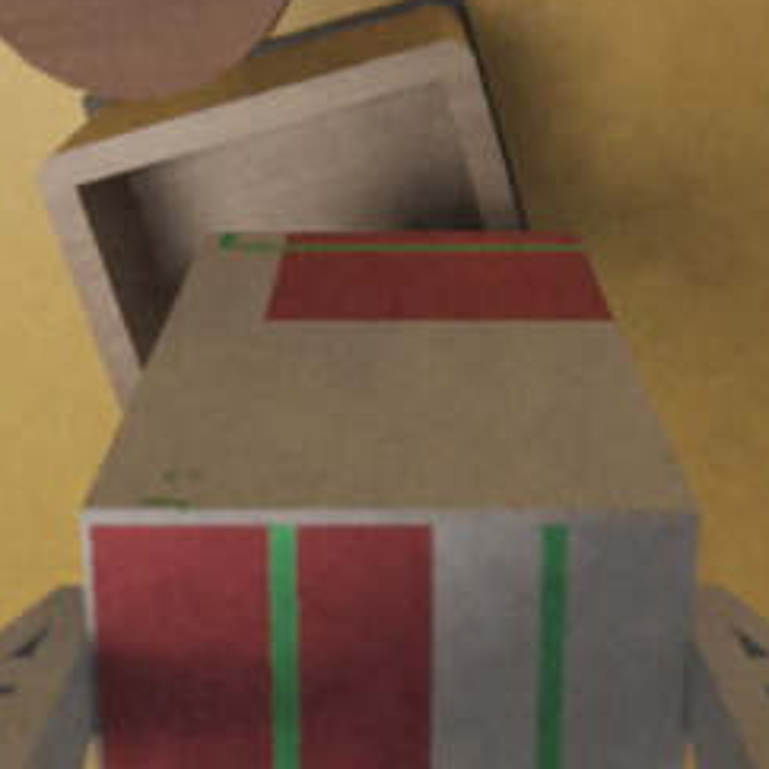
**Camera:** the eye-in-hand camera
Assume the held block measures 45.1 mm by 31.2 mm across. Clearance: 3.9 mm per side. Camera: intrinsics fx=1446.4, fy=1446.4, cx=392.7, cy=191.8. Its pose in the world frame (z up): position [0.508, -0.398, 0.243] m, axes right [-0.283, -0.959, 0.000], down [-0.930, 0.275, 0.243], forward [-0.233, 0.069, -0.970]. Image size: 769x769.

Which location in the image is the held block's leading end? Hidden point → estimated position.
[391, 348]

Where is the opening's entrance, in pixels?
[299, 263]

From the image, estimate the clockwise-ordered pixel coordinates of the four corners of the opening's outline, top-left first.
[74, 185], [442, 78], [517, 338], [164, 436]

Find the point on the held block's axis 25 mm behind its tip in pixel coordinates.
[391, 428]

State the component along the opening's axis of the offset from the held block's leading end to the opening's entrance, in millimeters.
22

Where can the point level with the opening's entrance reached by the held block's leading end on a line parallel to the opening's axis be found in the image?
[391, 294]

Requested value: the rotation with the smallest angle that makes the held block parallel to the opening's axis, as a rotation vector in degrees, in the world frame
[0, 0, 0]

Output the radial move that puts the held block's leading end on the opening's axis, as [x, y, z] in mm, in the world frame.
[8.1, 11.1, 0.0]

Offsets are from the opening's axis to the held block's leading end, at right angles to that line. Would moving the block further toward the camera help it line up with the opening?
Yes

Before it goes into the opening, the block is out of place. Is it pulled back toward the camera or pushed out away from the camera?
Pushed out

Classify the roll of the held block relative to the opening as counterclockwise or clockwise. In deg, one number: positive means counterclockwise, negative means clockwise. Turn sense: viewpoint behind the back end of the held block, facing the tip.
-16

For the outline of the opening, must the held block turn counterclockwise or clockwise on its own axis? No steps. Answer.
Counterclockwise

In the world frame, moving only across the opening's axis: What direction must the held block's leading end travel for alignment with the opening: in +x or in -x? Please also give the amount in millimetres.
8 mm +x

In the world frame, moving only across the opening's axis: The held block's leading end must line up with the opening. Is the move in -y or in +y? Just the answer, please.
+y

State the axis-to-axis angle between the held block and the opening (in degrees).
0
